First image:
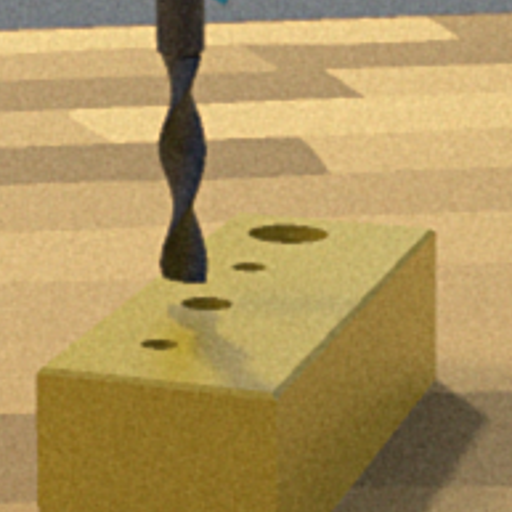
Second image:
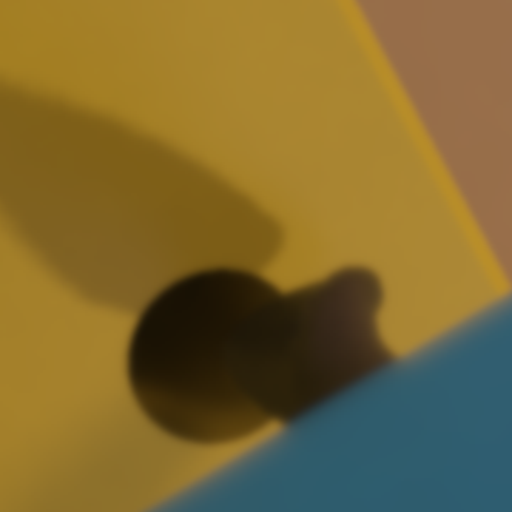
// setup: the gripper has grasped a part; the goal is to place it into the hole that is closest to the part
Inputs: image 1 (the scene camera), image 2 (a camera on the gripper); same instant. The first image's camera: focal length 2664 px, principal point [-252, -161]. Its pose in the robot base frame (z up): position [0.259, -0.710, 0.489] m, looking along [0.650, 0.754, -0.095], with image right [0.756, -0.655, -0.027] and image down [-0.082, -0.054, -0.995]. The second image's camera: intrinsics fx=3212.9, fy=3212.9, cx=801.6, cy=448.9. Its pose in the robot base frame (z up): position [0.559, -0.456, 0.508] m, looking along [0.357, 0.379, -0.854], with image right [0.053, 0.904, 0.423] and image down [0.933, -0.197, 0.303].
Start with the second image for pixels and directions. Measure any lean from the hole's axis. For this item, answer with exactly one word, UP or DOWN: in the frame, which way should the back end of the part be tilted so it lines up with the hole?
DOWN

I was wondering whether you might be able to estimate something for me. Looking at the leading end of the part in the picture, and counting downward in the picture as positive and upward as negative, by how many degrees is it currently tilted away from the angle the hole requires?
+4°

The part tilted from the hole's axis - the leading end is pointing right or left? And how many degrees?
4° right

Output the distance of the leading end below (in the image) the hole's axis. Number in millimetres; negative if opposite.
-2.3
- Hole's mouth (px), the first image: [206, 303]
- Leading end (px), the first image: [183, 279]
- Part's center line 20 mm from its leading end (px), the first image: [182, 167]
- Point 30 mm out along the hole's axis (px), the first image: [204, 131]
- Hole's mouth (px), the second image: [217, 356]
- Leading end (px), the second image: [303, 326]
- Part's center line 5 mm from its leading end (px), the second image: [327, 349]
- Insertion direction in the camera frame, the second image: [-0.42, -0.30, 0.85]
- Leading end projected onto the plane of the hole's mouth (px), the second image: [278, 303]
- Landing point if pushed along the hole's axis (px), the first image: [184, 302]

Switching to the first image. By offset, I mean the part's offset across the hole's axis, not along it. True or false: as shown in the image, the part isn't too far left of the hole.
False

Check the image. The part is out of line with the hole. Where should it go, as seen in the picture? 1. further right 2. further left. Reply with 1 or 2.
1
